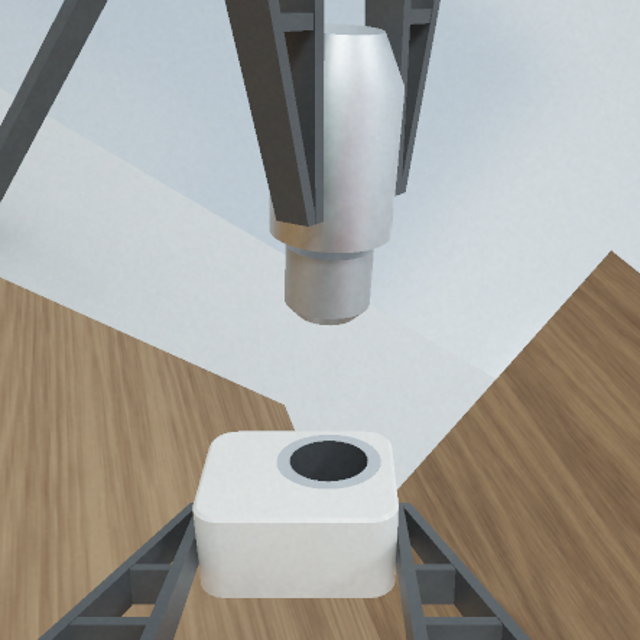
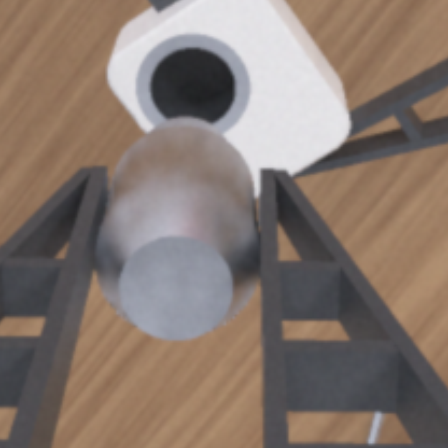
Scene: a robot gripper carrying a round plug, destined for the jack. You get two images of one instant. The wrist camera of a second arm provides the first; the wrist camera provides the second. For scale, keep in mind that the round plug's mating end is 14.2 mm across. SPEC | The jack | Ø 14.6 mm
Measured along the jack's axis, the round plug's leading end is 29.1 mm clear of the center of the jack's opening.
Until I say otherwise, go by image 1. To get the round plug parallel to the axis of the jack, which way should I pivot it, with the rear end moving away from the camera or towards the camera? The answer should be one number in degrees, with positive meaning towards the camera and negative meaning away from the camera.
-4
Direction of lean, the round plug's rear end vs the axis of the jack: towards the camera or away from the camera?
towards
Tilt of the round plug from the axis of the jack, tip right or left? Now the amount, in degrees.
left, 3°
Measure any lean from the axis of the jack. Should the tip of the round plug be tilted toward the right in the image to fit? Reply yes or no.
yes
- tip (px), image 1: x=326, y=312
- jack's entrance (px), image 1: x=328, y=460
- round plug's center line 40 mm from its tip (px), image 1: x=339, y=49
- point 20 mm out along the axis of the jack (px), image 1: x=328, y=361
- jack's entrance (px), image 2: x=193, y=88
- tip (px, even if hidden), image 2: x=185, y=159
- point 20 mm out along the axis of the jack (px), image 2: x=187, y=134
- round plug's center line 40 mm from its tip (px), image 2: x=176, y=278
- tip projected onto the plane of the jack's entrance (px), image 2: x=194, y=88
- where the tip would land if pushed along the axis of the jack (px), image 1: x=327, y=460
